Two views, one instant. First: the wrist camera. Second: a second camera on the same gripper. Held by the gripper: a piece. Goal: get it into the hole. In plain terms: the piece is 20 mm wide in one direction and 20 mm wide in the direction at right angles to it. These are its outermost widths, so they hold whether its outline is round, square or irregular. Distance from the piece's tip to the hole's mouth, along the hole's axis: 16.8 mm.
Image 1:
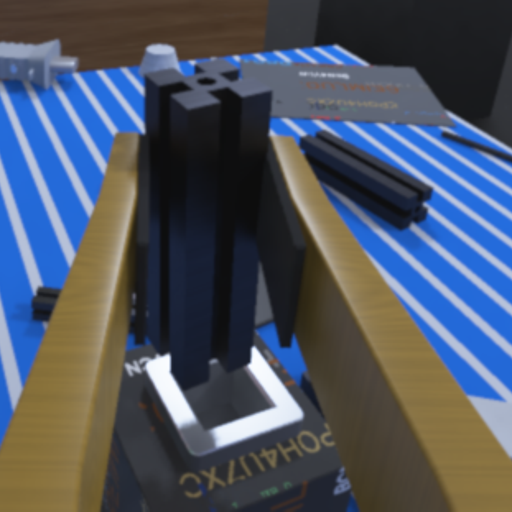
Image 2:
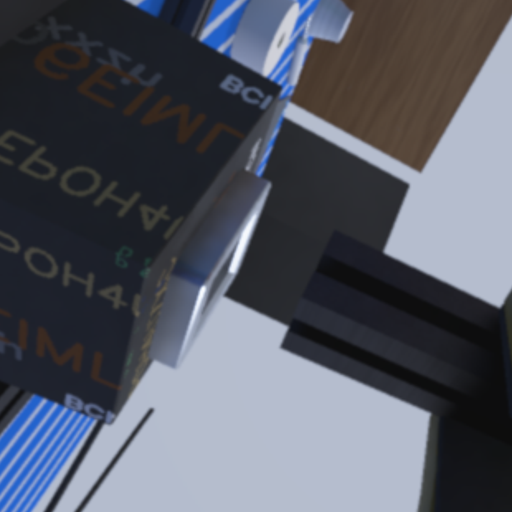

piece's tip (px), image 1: (198, 350)
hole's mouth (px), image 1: (221, 388)
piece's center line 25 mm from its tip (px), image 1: (200, 275)
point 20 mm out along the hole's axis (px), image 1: (226, 333)
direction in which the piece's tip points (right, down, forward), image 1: [0.01, 0.89, 0.45]
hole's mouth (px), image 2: (224, 276)
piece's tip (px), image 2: (306, 289)
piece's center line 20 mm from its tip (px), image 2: (391, 327)
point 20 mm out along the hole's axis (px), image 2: (309, 316)
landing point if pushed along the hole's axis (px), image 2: (232, 253)
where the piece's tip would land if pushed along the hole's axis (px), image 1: (195, 397)

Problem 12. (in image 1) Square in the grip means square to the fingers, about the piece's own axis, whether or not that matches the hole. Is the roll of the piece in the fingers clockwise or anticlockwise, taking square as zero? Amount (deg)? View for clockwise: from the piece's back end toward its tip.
26 degrees anticlockwise

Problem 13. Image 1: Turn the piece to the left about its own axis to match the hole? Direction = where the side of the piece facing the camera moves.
yes

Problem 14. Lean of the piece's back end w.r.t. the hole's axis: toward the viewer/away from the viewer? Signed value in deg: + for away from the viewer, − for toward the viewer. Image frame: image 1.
-1

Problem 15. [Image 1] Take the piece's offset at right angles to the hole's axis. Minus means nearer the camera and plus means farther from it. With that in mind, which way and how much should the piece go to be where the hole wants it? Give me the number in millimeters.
+4.2 mm

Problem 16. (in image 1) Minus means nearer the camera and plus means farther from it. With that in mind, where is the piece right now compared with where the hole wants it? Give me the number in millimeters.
-4.2 mm

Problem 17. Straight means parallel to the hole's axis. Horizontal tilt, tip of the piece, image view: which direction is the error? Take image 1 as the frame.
Right

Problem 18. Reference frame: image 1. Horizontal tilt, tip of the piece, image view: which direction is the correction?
Left

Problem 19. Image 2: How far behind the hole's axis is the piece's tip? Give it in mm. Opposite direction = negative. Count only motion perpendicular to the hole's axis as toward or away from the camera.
-6.3

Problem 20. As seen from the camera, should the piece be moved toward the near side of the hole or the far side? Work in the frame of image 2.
far
